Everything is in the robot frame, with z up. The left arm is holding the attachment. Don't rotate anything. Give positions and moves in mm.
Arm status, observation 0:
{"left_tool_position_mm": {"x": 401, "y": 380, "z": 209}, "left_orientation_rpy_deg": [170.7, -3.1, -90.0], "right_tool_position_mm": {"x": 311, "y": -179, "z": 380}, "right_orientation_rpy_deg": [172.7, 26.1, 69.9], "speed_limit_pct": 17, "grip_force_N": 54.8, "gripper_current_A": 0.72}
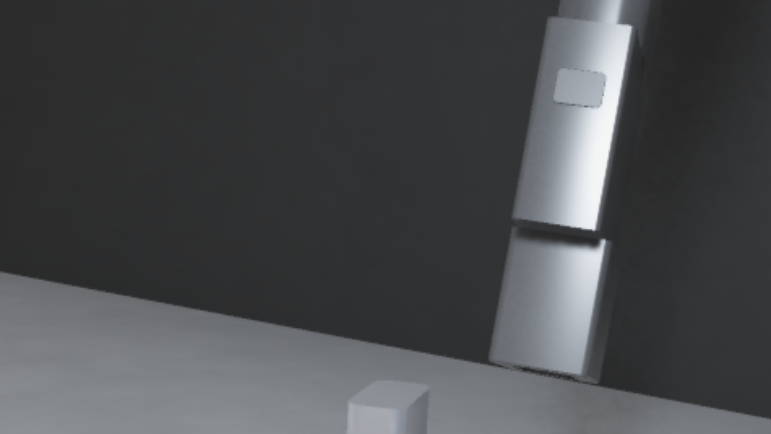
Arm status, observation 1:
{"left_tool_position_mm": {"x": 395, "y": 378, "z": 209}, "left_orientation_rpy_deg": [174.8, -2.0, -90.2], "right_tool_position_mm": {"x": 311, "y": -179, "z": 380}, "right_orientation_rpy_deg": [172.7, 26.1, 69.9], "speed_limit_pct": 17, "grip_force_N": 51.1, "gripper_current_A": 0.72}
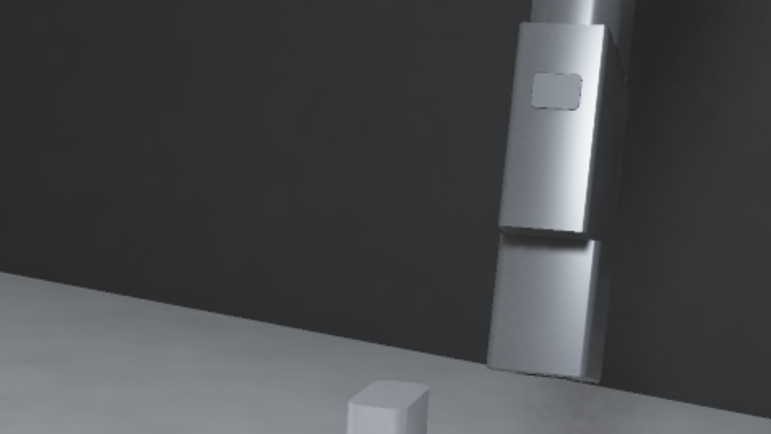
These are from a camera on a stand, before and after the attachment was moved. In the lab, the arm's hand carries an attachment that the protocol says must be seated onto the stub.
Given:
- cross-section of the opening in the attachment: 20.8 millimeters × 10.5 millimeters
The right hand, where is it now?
{"x": 311, "y": -179, "z": 380}
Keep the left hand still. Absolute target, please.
{"x": 395, "y": 378, "z": 209}
